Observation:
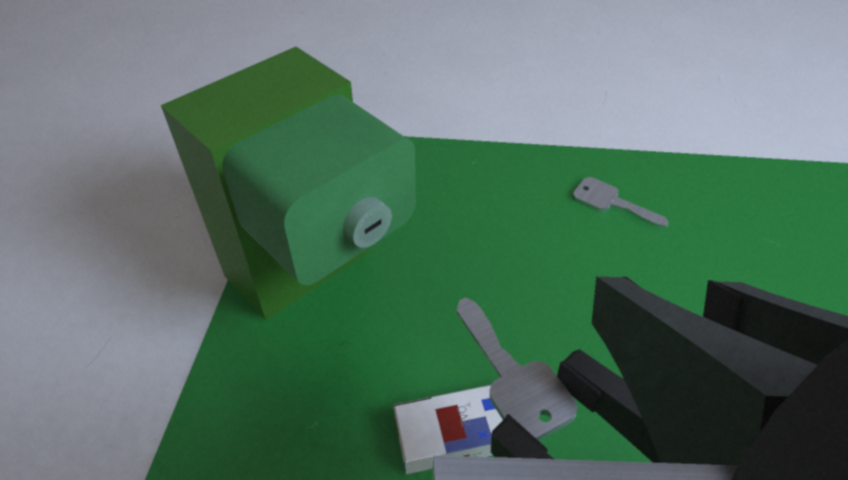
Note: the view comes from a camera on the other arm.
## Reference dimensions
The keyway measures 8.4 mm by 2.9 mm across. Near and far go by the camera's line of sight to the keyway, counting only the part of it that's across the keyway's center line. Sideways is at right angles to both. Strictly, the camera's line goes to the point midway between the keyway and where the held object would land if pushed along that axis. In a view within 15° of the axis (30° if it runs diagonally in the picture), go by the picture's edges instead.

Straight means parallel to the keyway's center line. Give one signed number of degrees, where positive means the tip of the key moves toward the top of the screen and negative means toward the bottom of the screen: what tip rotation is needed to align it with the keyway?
-14
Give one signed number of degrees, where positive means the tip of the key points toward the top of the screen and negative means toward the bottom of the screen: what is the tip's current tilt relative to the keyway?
14
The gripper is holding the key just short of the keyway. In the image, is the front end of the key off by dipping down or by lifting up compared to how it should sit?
up
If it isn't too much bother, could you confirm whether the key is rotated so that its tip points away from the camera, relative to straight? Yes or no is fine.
Yes
